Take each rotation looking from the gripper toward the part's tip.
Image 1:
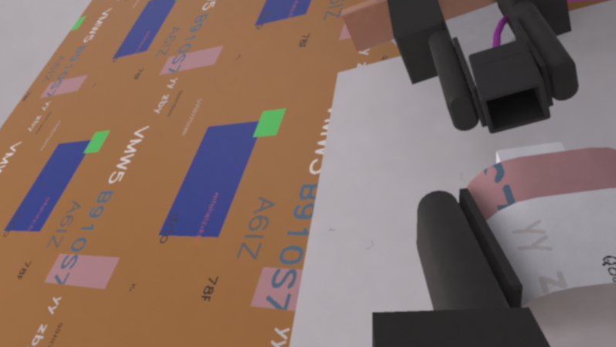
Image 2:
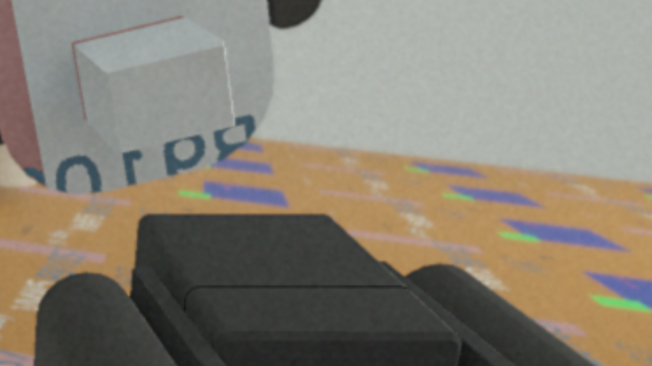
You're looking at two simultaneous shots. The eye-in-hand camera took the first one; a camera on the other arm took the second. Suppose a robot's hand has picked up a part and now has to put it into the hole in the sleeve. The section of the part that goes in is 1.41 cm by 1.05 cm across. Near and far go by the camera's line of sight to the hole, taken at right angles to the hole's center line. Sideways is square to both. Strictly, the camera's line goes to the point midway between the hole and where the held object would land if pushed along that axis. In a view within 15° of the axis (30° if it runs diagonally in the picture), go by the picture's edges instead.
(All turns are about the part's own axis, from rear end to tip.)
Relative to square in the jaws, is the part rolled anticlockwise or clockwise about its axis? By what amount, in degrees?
Anticlockwise, 8.3°
